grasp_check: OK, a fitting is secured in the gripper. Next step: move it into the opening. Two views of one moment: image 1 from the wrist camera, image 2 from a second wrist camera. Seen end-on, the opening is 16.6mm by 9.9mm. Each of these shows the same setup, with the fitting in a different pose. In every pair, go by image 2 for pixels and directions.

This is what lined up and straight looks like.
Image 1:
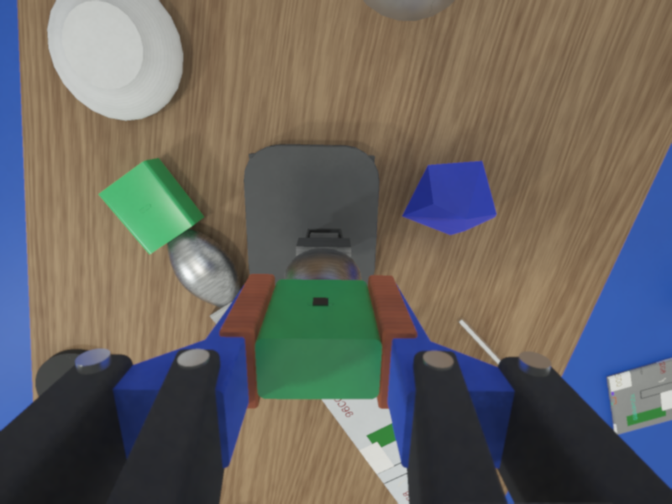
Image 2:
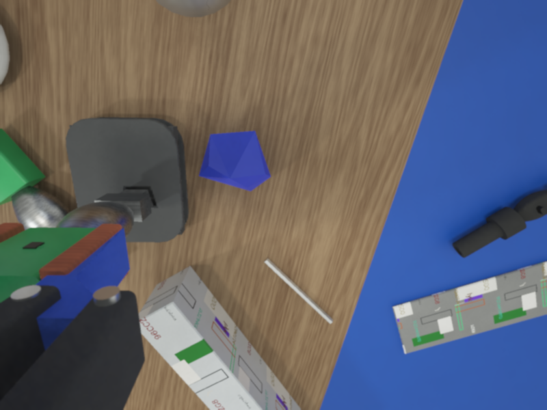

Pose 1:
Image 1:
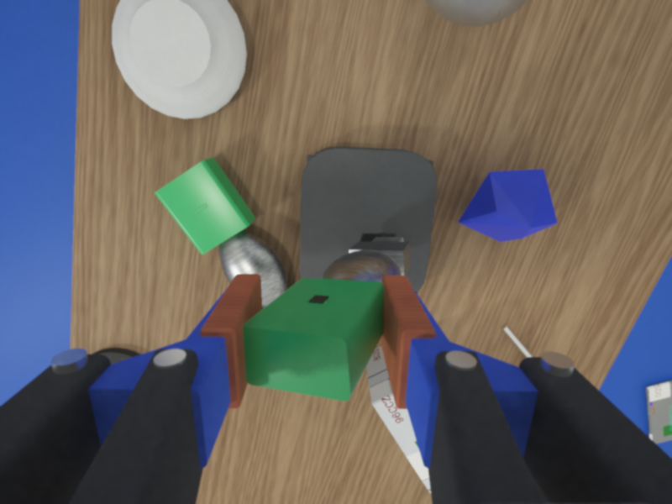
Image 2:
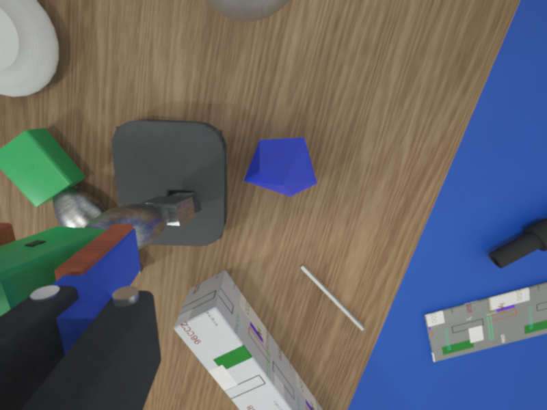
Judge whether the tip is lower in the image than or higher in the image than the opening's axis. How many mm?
higher, 1 mm
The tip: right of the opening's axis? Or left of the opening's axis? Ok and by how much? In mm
right, 4 mm
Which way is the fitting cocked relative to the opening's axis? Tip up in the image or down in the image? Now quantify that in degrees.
down, 1 degree
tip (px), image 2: (188, 200)
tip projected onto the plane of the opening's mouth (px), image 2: (190, 199)
